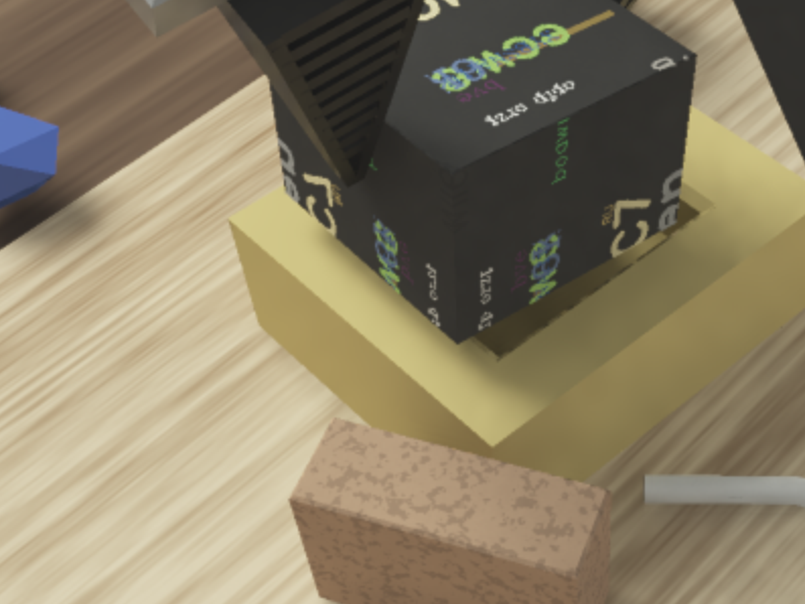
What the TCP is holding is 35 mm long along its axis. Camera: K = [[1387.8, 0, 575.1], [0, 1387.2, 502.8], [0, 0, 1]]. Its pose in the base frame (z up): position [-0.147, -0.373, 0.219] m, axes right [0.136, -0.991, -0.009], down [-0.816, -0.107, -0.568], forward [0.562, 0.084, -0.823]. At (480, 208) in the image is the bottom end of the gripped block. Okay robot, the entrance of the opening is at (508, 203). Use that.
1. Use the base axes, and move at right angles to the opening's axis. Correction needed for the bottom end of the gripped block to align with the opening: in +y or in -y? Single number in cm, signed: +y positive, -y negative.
-0.4

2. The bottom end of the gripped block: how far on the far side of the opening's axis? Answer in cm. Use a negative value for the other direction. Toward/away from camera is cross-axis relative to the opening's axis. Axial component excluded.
-0.6

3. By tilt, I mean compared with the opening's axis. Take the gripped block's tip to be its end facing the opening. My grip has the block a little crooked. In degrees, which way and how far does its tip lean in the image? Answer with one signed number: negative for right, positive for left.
3°

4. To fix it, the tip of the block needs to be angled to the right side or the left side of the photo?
It needs to be angled to the right side.

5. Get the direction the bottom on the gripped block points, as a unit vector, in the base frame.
[-0.09, 0.04, -1.00]

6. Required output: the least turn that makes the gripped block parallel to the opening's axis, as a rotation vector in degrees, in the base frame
[-2, -5, 0]

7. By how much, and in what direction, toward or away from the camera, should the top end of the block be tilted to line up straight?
4° toward the camera

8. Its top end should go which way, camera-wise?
Toward the camera.

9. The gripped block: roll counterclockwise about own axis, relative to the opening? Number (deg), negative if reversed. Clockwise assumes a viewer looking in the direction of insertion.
-2

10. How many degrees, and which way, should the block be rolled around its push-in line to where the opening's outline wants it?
2° counterclockwise.

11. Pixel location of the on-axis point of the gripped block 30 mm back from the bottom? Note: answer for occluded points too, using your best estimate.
(478, 63)

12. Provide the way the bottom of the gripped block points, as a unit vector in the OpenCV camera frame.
[-0.04, 0.63, 0.77]

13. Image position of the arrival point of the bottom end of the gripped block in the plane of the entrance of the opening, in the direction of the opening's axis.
(482, 227)
